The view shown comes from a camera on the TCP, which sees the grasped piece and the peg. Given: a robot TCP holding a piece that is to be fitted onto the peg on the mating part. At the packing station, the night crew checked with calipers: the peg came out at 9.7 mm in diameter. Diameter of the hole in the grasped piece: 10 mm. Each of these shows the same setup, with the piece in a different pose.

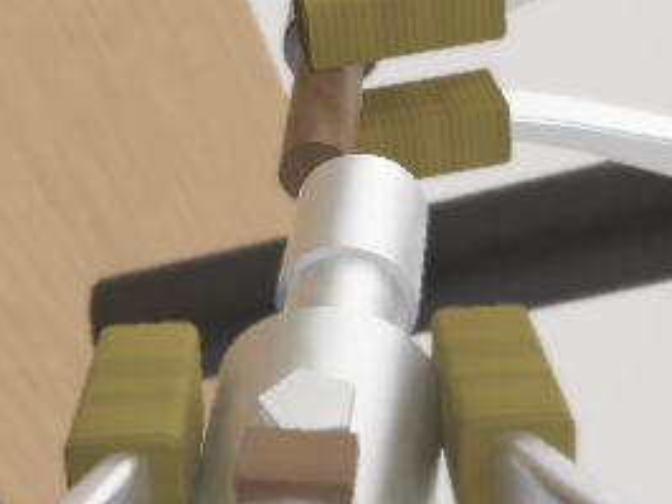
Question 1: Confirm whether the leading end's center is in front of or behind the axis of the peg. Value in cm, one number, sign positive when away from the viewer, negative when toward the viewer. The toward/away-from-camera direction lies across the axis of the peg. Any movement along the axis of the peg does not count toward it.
-0.10
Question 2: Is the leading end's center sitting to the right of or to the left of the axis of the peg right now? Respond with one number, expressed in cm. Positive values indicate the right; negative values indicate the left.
0.60
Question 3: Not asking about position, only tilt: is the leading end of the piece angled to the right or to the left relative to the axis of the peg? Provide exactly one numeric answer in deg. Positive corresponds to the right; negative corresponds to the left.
2.9
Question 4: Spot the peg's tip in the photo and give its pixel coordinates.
(316, 174)
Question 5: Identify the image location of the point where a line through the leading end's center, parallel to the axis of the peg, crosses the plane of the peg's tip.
(365, 172)
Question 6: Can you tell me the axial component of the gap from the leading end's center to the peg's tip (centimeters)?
0.80 cm

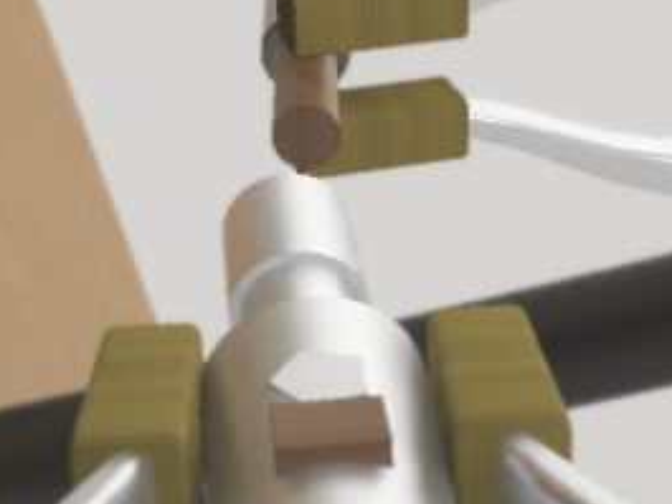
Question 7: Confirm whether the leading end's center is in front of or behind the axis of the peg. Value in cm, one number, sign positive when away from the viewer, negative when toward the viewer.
0.02
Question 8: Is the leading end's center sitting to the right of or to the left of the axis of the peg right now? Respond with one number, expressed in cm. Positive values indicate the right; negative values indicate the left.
-0.24
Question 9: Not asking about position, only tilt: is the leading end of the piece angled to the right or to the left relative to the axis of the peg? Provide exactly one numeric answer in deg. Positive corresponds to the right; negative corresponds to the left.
-5.0
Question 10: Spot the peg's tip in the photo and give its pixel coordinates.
(306, 137)
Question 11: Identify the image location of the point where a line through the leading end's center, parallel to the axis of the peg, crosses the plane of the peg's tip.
(288, 138)
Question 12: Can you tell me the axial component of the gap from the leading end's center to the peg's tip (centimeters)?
2.81 cm

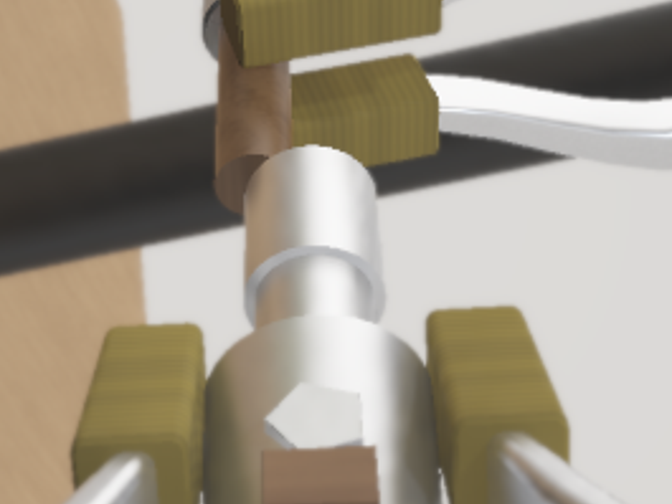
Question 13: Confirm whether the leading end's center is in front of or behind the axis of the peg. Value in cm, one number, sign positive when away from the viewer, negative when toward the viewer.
0.05
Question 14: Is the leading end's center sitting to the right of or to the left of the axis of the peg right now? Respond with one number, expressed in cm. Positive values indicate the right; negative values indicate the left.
0.67
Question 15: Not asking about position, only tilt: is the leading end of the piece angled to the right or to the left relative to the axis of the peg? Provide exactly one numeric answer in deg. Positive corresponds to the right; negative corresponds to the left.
0.6
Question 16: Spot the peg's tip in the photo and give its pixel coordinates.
(254, 185)
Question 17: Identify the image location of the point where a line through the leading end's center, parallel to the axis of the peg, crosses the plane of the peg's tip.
(310, 187)
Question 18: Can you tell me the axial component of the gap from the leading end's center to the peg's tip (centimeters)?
0.21 cm

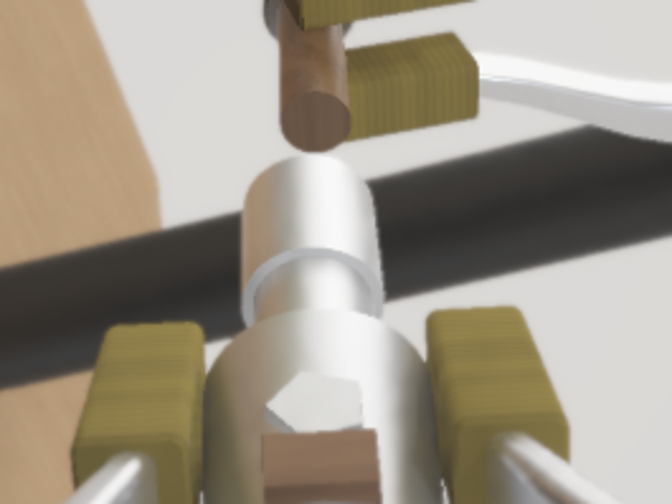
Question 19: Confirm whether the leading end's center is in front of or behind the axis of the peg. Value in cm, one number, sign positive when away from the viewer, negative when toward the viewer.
-0.17
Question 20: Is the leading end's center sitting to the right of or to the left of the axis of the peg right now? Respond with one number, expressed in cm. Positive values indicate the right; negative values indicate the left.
-0.15
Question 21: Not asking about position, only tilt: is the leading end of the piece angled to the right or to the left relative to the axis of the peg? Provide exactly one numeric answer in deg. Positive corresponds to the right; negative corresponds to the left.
-0.3
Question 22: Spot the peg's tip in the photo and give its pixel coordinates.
(315, 123)
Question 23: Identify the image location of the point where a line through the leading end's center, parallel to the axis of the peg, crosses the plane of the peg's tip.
(303, 112)
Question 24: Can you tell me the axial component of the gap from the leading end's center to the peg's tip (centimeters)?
2.33 cm

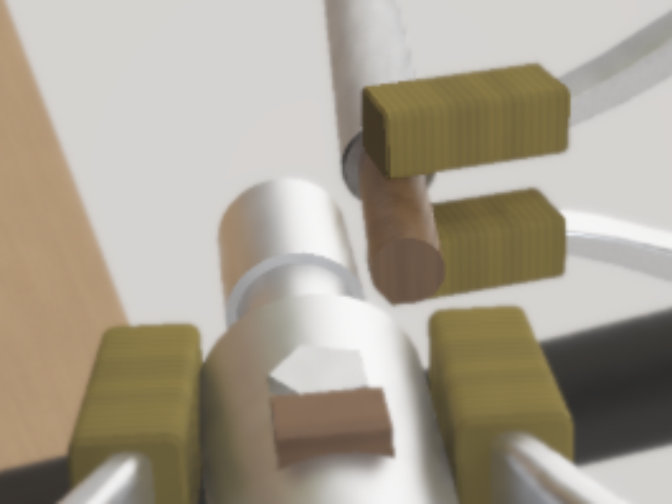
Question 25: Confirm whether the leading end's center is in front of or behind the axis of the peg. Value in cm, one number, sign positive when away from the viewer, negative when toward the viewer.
-1.04
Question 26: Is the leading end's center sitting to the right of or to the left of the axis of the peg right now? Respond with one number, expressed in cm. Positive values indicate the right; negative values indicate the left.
-1.53
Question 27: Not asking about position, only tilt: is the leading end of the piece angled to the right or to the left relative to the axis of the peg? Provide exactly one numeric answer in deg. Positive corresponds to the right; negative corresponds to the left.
-4.4
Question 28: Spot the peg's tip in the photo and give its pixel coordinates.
(407, 271)
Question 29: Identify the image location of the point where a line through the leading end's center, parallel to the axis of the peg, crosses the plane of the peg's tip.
(281, 211)
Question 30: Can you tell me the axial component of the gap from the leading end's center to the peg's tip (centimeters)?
0.69 cm

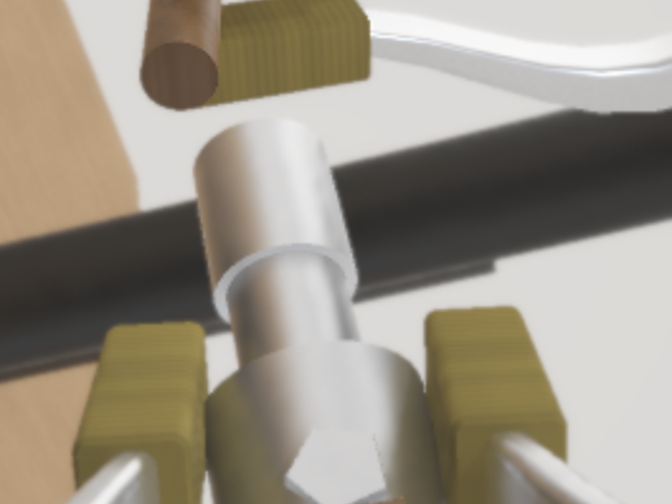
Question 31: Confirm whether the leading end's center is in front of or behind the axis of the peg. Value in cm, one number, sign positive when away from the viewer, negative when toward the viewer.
0.38
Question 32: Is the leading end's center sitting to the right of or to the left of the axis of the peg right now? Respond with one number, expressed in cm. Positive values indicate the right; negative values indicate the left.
1.01
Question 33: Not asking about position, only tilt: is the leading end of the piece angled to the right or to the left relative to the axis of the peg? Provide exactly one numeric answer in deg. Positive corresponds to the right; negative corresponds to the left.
-9.5
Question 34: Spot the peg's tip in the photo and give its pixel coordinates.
(178, 77)
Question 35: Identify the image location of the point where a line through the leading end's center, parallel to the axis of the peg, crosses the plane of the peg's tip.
(259, 107)
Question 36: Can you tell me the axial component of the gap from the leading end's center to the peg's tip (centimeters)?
1.33 cm
